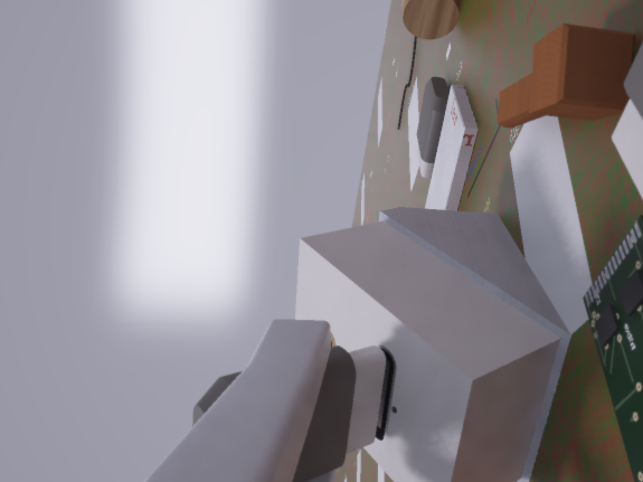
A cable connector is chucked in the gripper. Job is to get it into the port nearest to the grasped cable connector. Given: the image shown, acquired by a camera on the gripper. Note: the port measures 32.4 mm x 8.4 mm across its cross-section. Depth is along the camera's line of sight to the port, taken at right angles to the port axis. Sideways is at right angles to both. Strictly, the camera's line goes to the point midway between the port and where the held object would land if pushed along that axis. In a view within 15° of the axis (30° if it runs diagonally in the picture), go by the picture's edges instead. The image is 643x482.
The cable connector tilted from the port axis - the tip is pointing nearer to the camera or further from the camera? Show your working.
Tip at (372, 395)
10 mm back along its center line: (344, 405)
If it were straight, that would be at (344, 407)
The difference has a component of 1.1 px nearer to the camera
At about 1.64 px/mm, that's 1.1 / 1.64 = 0.7 mm
Its tail end leans asin(0.7 / 10) = 4° that way, so its tip points further from the camera
Answer: Further
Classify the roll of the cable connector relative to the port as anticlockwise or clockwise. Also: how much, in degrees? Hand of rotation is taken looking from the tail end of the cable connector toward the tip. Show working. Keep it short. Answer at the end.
Across its tip, its midline runs from (366, 440) to (379, 347)
Matched to the port, that would run from (363, 437) to (382, 349)
So it's rolled about 5° anticlockwise
Answer: Anticlockwise, 5°
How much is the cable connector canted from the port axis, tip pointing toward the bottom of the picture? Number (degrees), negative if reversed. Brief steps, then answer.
Tip at (372, 395)
10 mm back along its center line: (344, 405)
If it were straight, that would be at (344, 407)
The difference has a component of 2.2 px toward the top of the picture
At about 3.61 px/mm, that's 2.2 / 3.61 = 0.6 mm
Its tail end leans asin(0.6 / 10) = 3° that way, so its tip points toward the bottom of the picture
Answer: 3
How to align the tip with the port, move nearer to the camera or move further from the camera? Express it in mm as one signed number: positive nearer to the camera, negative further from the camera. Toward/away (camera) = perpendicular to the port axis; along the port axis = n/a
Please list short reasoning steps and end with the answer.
Tip at (372, 395), port at (380, 395)
Gap along the axis ≈ 3.0 mm
Pushed straight in, it lands at (381, 391)
Its miss has a component of 1.8 px nearer to the camera
Scale that way ≈ 1.72 px/mm
Offset = 1.8 / 1.72 = 1.0 mm
Answer: -1.0
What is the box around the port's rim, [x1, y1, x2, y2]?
[368, 348, 393, 440]
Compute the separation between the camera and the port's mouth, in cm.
18.6 cm
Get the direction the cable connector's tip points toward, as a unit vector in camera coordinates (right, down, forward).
[0.74, -0.09, 0.67]
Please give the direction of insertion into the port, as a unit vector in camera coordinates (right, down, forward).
[0.75, -0.17, 0.63]
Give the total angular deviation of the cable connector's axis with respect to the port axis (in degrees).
5°
